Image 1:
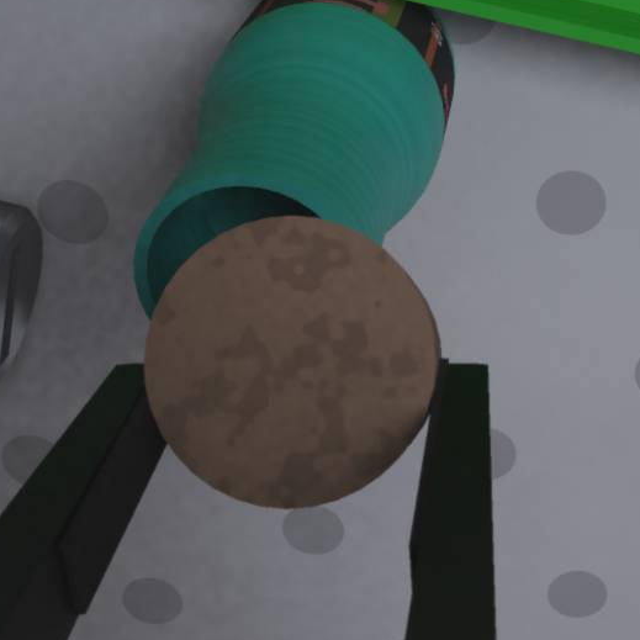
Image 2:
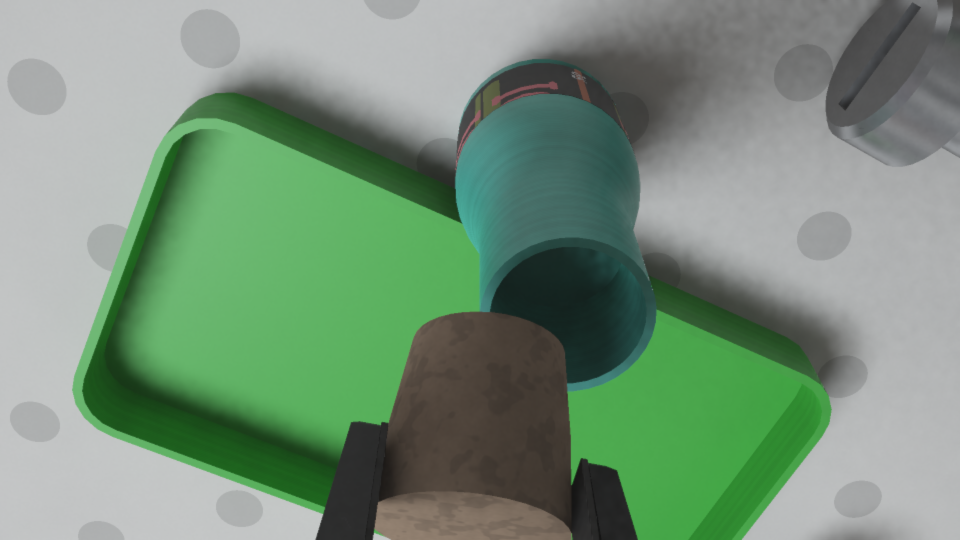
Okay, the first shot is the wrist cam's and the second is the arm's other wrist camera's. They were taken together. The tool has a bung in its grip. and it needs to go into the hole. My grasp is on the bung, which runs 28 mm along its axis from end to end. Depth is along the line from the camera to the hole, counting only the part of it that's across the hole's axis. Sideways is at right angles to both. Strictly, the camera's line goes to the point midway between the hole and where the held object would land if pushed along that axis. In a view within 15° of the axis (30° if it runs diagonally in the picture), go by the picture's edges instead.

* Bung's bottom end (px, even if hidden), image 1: x=341, y=361
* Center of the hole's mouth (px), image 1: x=250, y=281
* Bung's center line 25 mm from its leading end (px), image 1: x=295, y=361
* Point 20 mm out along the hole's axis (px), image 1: x=213, y=360
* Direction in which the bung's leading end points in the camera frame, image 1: [0.01, 0.07, 1.00]
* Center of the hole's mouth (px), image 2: x=567, y=317
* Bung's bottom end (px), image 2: x=488, y=350
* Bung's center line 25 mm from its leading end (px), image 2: x=471, y=509
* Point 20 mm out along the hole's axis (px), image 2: x=578, y=382
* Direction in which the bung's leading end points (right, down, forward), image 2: [0.10, -0.84, 0.54]
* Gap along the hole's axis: 18 mm
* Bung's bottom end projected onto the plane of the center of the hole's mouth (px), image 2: x=487, y=294
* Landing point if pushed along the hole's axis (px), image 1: x=361, y=290
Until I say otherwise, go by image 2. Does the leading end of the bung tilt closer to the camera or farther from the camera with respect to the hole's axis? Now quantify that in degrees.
Closer, 30°
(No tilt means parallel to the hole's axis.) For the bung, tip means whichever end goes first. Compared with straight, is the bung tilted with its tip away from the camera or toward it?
It's tilted with its tip toward the camera.
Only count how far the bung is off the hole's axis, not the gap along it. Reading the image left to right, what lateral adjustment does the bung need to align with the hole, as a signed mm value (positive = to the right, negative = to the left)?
+13 mm
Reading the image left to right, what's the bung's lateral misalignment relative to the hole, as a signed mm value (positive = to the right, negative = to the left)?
-13 mm
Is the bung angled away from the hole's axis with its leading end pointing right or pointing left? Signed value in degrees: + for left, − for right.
-9
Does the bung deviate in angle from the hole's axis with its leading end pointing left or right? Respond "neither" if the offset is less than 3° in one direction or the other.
Right
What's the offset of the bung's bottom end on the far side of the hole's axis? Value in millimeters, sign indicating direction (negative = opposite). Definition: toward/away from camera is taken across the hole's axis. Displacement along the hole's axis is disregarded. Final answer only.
-6
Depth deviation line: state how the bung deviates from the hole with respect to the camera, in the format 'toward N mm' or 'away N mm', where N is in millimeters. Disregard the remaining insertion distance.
toward 6 mm
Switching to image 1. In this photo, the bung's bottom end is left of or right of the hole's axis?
Right
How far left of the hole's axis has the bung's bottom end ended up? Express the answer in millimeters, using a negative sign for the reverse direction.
-14
